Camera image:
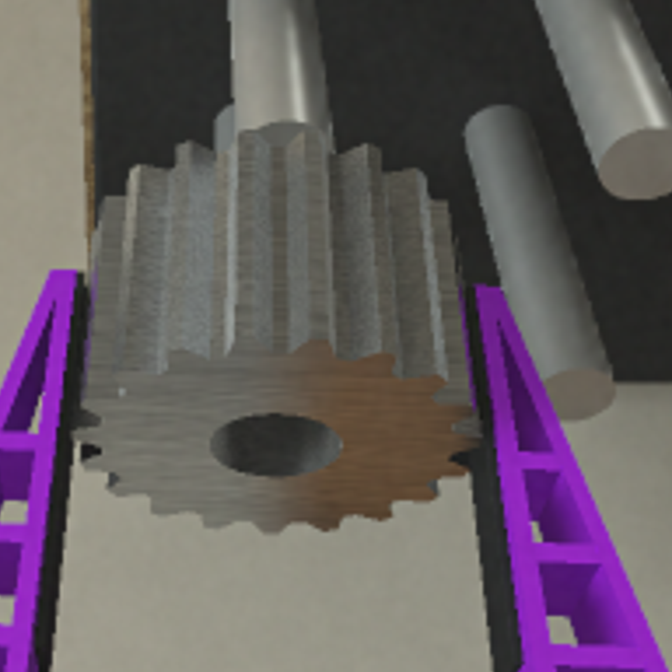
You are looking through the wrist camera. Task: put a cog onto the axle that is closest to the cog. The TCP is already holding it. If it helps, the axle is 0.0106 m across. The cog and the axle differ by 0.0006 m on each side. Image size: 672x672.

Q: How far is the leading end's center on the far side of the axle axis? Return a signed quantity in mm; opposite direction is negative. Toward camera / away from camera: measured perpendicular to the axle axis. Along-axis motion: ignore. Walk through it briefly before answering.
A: Leading end at (273, 246), axle at (285, 158)
Gap along the axis ≈ 12.0 mm
Pushed straight on, it lands at (267, 166)
Its miss has a component of 6.5 px farther from the camera
Scale that way ≈ 6.95 px/mm
Offset = 6.5 / 6.95 = 0.9 mm
Final answer: +0.9
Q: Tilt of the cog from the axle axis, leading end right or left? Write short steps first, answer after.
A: Leading end at (273, 246)
20 mm back along its center line: (275, 429)
If it were straight, that would be at (285, 409)
The difference has a component of 12.3 px left
At about 11.22 px/mm, that's 12.3 / 11.22 = 1.1 mm
Its back end leans asin(1.1 / 20) = 3° that way, so its leading end points right
Final answer: Right
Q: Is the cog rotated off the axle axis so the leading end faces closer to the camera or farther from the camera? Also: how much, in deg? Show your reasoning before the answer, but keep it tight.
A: If it were straight, the cog would be seen about 46° from end-on
It's seen about 54° from end-on
Its back end leans 54 - 46 = 8° farther from the camera, so its leading end points closer to the camera
Final answer: 8° closer
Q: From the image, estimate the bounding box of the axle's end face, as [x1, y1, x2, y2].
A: [236, 121, 335, 194]
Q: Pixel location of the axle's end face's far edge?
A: (288, 194)
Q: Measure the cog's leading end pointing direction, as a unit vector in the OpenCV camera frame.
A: [0.02, -0.73, 0.68]
